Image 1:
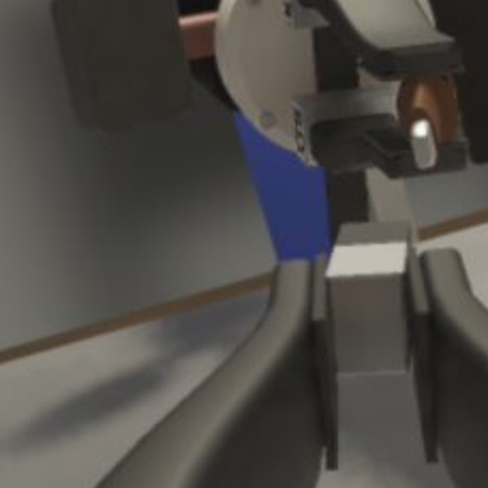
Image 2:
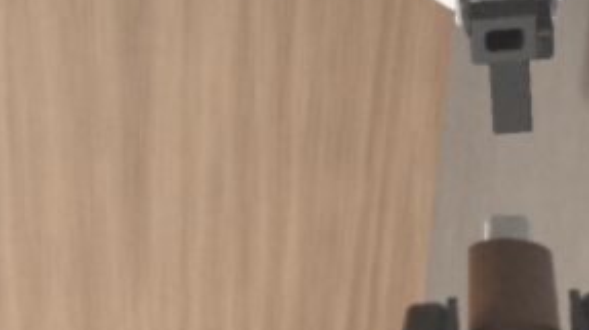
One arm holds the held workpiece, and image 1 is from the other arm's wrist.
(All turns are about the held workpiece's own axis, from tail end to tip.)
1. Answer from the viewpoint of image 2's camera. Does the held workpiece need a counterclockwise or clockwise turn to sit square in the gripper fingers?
Counterclockwise

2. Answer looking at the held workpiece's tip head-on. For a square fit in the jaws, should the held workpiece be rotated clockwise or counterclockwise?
Clockwise

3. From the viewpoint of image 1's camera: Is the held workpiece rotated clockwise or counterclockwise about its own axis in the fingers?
Counterclockwise
